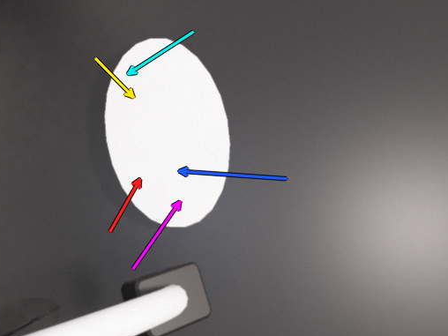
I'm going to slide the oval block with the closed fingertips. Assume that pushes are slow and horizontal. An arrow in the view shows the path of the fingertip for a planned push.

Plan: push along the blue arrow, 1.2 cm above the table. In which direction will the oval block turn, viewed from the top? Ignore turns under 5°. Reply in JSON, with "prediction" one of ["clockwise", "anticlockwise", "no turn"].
{"prediction": "clockwise"}
